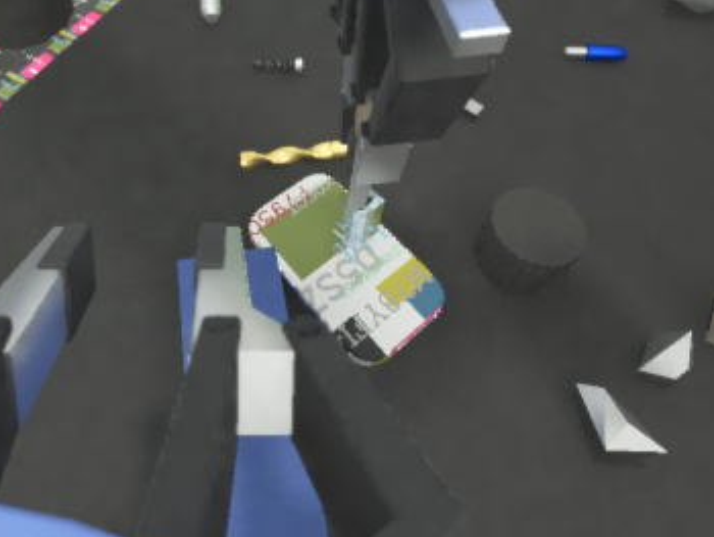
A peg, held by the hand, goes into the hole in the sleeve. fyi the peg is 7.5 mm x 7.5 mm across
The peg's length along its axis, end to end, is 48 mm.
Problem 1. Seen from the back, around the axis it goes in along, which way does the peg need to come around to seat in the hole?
Counterclockwise

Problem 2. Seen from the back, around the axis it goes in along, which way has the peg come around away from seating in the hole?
Clockwise

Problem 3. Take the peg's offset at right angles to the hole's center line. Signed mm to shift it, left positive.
-3 mm

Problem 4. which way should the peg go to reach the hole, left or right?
right

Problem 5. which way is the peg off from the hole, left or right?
left

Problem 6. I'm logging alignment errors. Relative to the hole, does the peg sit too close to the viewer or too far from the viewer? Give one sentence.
It sits too close to the viewer.
